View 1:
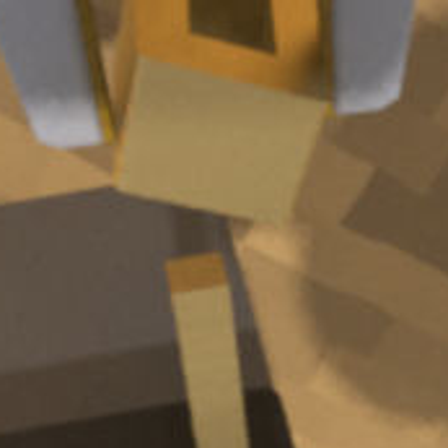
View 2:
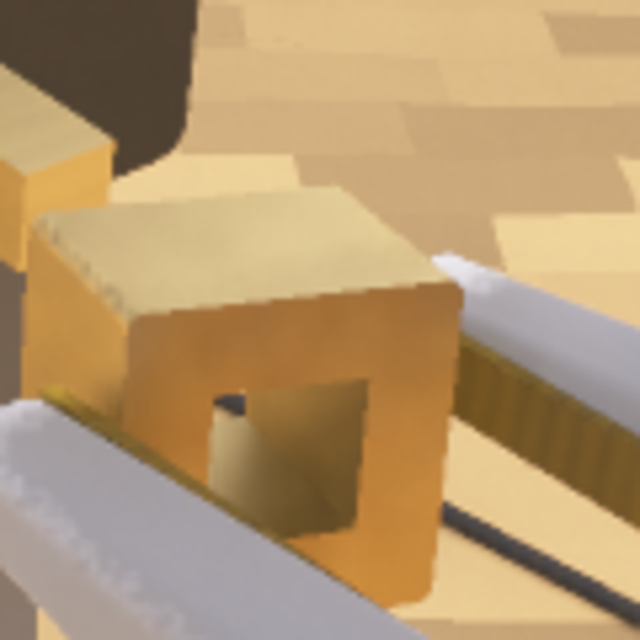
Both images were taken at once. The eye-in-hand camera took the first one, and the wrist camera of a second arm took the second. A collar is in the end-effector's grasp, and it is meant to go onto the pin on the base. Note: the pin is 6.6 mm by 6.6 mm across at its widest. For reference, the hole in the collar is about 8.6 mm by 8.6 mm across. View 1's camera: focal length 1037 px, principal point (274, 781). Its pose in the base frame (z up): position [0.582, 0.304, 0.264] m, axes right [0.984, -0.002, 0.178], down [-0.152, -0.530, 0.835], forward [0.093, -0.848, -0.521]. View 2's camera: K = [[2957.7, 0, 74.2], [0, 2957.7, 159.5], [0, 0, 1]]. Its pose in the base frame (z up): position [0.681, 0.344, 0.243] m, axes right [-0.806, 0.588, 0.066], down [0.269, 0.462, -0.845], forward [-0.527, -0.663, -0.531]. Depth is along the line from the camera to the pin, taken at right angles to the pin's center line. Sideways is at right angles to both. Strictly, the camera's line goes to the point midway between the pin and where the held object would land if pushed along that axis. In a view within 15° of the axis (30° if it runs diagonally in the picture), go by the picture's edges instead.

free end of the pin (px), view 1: (196, 273)
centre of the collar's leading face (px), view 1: (199, 149)
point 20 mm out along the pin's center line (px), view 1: (169, 84)
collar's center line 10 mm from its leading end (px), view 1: (221, 56)
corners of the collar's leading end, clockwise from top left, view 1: (112, 70), (276, 110), (288, 229), (113, 192)
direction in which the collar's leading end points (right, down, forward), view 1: [-0.28, 0.38, 0.88]
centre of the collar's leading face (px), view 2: (177, 354)
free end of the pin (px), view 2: (66, 206)
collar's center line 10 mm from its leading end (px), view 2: (254, 431)
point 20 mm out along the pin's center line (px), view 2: (308, 377)
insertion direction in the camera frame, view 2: [-0.64, -0.44, 0.62]
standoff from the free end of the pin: 12.4 mm
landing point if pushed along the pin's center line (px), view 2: (33, 249)
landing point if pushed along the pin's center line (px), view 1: (213, 259)

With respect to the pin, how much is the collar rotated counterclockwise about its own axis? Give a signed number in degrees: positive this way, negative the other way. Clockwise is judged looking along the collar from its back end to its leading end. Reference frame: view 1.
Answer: -5

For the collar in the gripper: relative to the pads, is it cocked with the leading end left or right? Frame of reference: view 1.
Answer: left

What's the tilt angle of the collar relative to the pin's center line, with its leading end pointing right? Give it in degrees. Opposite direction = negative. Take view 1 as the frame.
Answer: -19

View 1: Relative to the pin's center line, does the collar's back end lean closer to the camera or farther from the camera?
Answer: closer

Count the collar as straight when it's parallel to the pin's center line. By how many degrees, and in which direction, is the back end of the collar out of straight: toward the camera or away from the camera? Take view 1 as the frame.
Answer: 10°, toward the camera

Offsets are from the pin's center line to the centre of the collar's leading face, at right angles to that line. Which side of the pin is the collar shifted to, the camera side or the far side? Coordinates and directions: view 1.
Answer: The far side, 2.2 mm.

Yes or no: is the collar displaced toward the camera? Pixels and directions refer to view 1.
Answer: No

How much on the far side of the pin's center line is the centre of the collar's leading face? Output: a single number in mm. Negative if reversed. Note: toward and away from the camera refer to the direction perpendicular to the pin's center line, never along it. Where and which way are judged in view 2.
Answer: -0.2
